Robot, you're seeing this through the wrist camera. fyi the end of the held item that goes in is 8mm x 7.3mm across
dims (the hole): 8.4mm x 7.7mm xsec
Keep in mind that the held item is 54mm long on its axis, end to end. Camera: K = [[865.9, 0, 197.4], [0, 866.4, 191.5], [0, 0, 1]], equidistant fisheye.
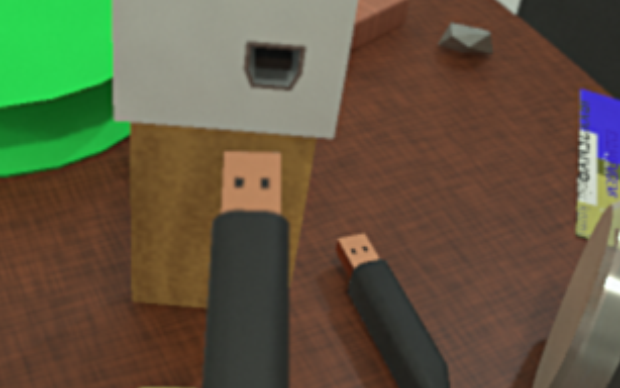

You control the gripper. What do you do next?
Tilt the held item's back end 11 degrees closer to the camera, pivoting on its tip. Twist it 3 degrees clockwise, as seen from its back end. Shift the held item 3 mm right. Then guide it straight in.
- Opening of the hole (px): (273, 66)
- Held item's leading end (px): (252, 167)
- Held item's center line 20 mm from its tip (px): (248, 286)
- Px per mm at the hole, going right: 5.9
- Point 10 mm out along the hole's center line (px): (273, 101)
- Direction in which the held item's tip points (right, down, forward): [0.06, -0.80, 0.60]
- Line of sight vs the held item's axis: 51 degrees
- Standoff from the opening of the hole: 27 mm
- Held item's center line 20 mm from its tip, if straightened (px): (248, 268)
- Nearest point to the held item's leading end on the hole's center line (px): (273, 168)
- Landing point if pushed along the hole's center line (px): (255, 65)
